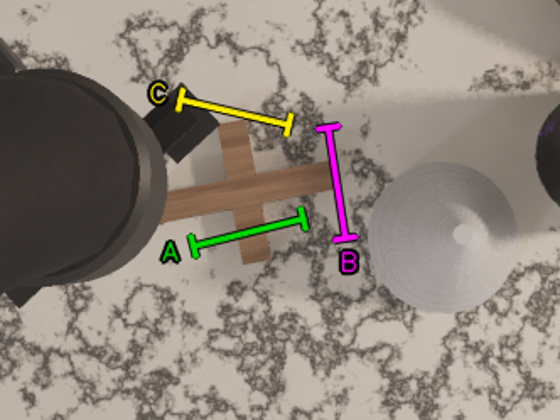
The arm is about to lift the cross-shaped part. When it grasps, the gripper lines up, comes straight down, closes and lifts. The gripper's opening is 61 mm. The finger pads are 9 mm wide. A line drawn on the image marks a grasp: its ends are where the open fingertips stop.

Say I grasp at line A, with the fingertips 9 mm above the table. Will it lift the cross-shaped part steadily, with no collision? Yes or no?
Yes
